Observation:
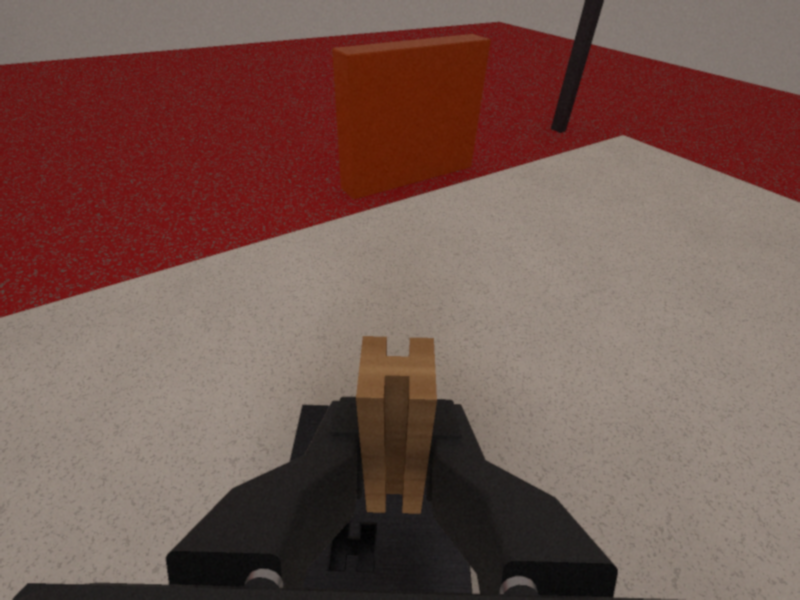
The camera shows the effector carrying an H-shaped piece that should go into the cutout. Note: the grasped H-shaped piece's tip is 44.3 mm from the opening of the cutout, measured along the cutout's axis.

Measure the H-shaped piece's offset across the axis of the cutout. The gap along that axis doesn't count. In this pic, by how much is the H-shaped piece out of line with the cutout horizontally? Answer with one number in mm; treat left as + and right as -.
-14.2 mm

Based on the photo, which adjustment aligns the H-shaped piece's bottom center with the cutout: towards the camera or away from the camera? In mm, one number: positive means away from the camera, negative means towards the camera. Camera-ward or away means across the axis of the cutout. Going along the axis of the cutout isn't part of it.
-0.9

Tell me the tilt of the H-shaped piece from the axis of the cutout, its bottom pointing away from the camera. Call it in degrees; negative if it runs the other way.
+2

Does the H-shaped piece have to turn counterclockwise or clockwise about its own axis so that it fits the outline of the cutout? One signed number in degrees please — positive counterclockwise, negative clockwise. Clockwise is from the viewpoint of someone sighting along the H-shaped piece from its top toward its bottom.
0

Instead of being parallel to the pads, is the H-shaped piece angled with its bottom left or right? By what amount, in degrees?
0°

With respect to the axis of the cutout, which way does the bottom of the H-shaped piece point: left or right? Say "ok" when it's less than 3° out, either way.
ok

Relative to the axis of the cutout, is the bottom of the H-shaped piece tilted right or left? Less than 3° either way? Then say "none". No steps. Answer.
none

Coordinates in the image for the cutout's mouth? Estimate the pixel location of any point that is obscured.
(352, 545)

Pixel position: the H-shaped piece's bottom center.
(394, 485)

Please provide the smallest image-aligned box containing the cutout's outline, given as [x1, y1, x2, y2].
[328, 522, 375, 570]

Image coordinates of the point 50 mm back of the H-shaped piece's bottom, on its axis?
(396, 390)

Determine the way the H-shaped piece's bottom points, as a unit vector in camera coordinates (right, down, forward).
[-0.02, 0.72, 0.70]

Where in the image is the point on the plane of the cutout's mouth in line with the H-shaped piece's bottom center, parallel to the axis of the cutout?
(391, 539)

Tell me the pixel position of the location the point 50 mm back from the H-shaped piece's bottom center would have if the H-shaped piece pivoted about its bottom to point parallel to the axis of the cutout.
(400, 383)

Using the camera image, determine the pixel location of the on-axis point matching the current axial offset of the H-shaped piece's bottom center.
(346, 491)

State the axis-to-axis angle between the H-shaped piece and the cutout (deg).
2°

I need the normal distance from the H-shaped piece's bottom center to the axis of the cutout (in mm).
14.2 mm
